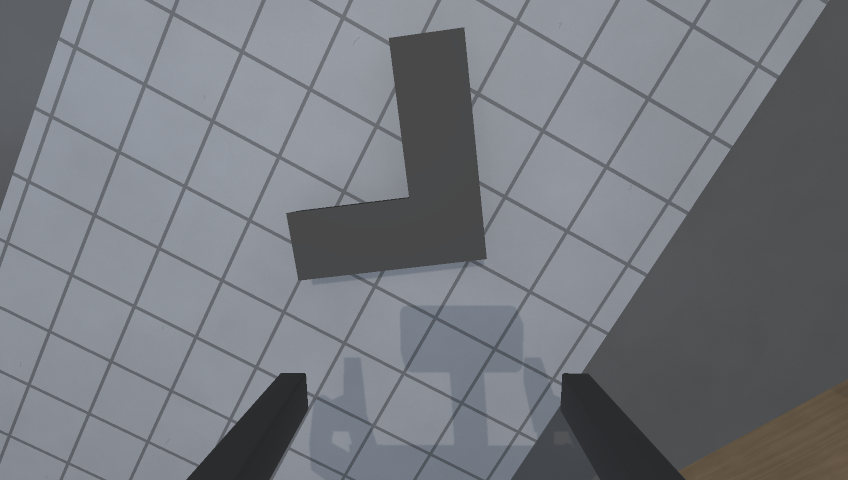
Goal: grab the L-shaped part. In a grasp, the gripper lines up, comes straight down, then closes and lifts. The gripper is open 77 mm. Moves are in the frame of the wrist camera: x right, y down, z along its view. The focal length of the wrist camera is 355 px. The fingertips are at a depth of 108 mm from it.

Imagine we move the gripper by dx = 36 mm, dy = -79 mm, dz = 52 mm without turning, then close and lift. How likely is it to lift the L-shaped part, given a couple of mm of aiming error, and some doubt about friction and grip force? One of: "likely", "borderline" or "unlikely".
unlikely

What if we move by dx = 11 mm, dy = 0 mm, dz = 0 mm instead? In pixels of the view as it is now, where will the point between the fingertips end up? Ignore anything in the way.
[468, 392]

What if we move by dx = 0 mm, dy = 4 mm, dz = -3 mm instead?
[433, 409]

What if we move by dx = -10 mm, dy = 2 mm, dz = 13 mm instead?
[404, 382]

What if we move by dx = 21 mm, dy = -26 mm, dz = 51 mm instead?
[476, 285]

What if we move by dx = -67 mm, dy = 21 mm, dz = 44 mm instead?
[274, 397]

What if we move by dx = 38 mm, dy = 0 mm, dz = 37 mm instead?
[522, 352]

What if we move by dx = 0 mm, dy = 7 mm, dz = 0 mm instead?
[433, 414]

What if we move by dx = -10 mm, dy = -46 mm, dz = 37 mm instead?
[405, 240]
